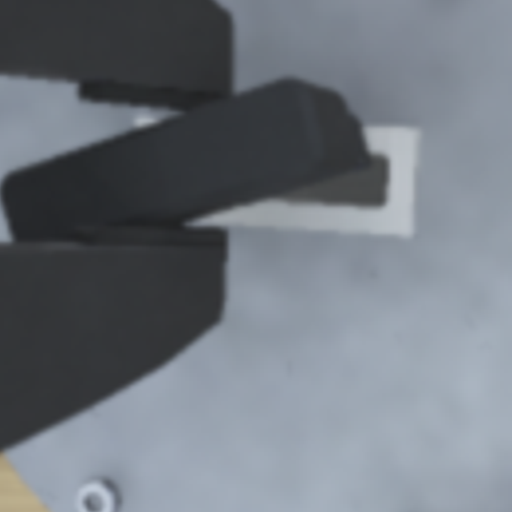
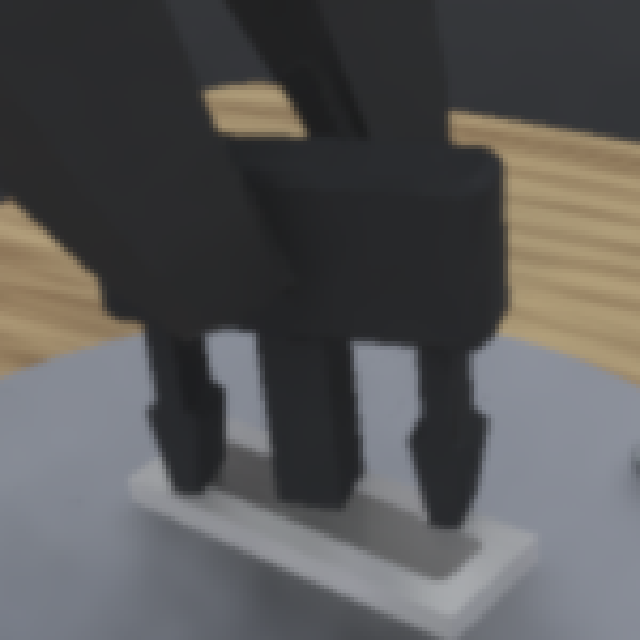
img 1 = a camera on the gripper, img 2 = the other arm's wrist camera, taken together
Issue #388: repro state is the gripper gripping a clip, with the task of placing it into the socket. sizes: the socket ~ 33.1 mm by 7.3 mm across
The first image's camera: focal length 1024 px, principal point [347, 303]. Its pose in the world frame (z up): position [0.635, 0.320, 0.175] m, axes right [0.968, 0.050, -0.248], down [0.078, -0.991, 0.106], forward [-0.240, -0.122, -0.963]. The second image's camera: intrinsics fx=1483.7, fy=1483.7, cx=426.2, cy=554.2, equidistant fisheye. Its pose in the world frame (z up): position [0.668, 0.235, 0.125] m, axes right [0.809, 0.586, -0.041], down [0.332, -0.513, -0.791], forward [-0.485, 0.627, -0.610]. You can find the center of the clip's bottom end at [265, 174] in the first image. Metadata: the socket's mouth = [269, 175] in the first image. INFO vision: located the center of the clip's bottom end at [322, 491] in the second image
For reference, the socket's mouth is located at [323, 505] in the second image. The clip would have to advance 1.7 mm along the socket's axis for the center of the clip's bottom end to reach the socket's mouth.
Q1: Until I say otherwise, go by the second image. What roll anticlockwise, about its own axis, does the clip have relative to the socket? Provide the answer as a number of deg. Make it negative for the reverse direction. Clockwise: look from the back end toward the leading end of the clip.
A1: 19.1
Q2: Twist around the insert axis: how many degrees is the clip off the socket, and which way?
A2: 19.1°, counterclockwise
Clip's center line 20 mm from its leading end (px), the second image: [300, 304]
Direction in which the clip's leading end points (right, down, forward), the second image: [0.06, 0.79, 0.61]
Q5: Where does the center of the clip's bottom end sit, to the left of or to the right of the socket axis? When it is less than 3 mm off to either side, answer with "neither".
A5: neither
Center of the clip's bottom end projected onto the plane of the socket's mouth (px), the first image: [269, 175]
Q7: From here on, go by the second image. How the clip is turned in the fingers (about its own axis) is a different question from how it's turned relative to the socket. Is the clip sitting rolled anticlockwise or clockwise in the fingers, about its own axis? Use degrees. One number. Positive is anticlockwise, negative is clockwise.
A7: 19.1
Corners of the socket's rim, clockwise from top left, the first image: [156, 142], [390, 152], [387, 209], [155, 195]
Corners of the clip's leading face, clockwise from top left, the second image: [197, 455], [479, 490], [460, 530], [170, 492]
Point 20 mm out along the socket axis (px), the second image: [305, 321]
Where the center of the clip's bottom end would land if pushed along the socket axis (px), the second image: [323, 505]
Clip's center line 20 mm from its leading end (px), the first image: [205, 173]
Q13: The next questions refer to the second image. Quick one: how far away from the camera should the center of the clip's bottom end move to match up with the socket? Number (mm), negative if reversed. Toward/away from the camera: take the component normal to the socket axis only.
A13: 0.0
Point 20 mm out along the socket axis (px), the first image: [213, 172]
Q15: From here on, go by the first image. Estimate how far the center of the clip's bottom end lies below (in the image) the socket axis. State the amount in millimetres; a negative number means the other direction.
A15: 0.0
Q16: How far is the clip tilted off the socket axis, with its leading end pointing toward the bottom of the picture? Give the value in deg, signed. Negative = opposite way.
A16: -0.4
